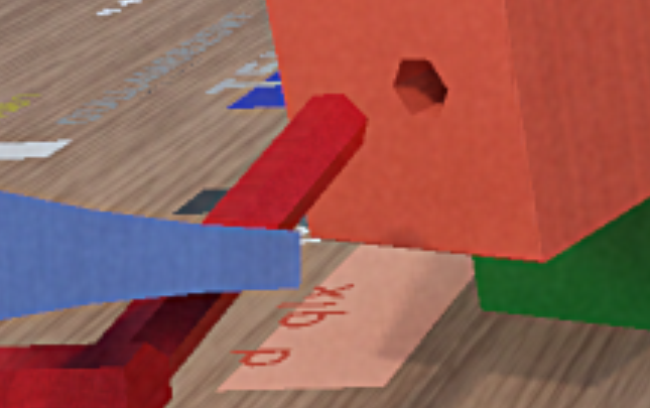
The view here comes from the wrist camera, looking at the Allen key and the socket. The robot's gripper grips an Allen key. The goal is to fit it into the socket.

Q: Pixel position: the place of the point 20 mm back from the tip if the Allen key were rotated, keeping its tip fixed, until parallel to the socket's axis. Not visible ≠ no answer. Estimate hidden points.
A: [192, 185]
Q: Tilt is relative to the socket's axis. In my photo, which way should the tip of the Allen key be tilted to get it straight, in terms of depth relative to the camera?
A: Toward the camera
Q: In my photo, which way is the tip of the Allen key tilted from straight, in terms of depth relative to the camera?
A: Away from the camera
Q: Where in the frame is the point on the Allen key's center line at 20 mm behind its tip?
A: [240, 235]
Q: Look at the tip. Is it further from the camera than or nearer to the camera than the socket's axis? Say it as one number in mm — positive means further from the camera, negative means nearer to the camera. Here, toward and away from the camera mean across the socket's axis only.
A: 0.2
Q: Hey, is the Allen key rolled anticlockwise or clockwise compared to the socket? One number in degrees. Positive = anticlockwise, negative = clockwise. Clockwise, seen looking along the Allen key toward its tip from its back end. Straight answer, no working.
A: 2
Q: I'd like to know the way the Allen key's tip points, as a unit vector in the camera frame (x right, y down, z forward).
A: [0.25, -0.56, 0.79]
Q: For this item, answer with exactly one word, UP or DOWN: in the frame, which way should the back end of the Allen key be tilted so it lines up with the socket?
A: UP
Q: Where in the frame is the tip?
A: [340, 117]
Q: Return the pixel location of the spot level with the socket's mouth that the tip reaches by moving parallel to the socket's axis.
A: [416, 82]
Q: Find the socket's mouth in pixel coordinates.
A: [420, 88]
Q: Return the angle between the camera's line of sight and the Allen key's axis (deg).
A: 42
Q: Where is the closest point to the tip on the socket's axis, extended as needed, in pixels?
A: [344, 123]
